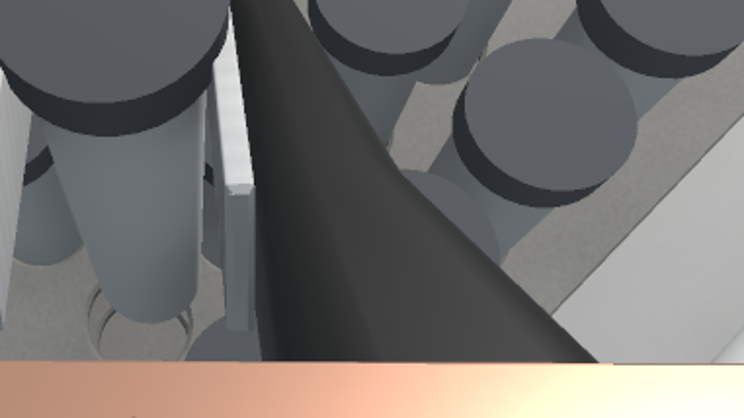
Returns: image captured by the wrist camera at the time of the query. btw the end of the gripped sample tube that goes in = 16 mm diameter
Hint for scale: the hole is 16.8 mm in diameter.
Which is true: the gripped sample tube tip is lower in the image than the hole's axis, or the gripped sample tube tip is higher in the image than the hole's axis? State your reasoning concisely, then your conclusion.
Tip at [148, 272], hole at [137, 321]
Gap along the axis ≈ 13.9 mm
Pushed straight in, it lands at [151, 289]
Its miss has a component of 31.1 px toward the top of the picture
Scale that way ≈ 6.12 px/mm
Offset = 31.1 / 6.12 = 5.1 mm
Answer: higher
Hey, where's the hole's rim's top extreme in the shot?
[134, 270]
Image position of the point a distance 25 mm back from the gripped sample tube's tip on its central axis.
[142, 234]
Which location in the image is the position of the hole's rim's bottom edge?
[140, 374]
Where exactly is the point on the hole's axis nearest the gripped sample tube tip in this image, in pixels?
[133, 306]
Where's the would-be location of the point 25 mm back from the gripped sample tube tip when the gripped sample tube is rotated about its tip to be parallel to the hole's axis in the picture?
[142, 234]
